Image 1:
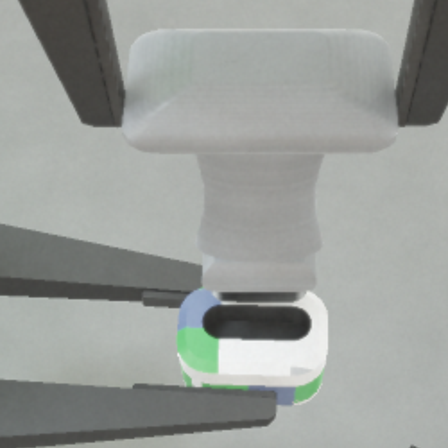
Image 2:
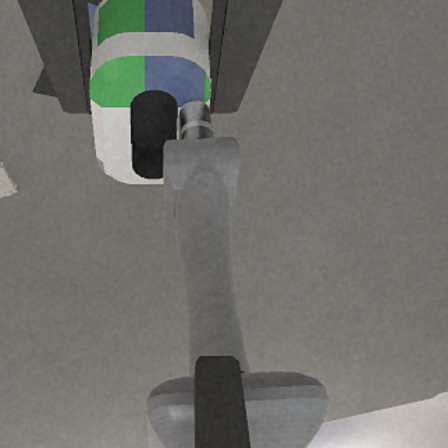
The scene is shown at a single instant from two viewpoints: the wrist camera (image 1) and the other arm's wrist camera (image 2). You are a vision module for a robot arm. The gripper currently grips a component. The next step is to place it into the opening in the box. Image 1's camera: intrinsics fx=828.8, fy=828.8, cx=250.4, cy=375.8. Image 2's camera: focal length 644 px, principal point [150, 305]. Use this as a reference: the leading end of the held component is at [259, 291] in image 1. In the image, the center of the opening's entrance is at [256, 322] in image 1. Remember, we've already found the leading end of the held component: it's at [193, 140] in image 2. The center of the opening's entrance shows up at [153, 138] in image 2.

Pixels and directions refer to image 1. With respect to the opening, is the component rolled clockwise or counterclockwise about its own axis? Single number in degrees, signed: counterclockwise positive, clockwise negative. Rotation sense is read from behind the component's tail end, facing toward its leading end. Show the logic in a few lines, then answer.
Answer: Across its leading end, its midline runs from [214, 291] to [303, 292]
Matched to the opening, that would run from [214, 290] to [303, 293]
So it's rolled about 2° counterclockwise
Answer: 2
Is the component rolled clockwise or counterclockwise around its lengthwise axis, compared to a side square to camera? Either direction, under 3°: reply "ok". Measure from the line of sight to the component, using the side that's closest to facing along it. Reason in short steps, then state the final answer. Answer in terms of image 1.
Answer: Across its leading end, its midline runs from [214, 291] to [303, 292]
Square to the camera, that would run from [214, 291] to [303, 292]
So it's rolled about 0°
Answer: ok
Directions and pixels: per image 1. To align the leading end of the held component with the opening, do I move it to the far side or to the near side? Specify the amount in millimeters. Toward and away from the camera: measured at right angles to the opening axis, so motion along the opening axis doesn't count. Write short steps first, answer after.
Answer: Image 1: leading end at [259, 291], opening at [256, 322]
Image 2: leading end at [193, 140], opening at [153, 138]
Let g be the gap along the axis, d the offset away from image 1's camera, and s the offset to the right in image 1
s ≈ 0.5 mm
In image 1 it looks 6.9 mm out along the axis: 0.46 g + 0.89 d = 6.9
In image 2 it looks 0.4 mm out along the axis: 0.73 g - 0.02 d + 0.68 s = 0.4
Solving: g = 0.3 mm, d = 7.6 mm
Answer: near side, 7.6 mm
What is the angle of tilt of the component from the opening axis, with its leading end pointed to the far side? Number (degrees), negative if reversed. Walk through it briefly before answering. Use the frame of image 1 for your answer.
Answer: Leading end at [259, 291]
50 mm back along its center line: [259, 135]
If it were straight, that would be at [258, 146]
The difference has a component of 11.8 px to the far side
At about 4.66 px/mm, that's 11.8 / 4.66 = 2.5 mm
Its tail end leans asin(2.5 / 50) = 3° that way, so its leading end points to the near side
Answer: -3
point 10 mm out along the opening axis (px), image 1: [256, 300]
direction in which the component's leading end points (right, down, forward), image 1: [0.01, 0.45, 0.89]
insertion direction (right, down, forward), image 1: [0.01, 0.40, 0.91]
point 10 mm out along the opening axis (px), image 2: [153, 179]
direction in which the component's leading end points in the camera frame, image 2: [-0.05, -0.88, 0.47]
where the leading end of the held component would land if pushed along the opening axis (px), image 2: [193, 139]
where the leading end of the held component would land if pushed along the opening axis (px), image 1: [259, 292]
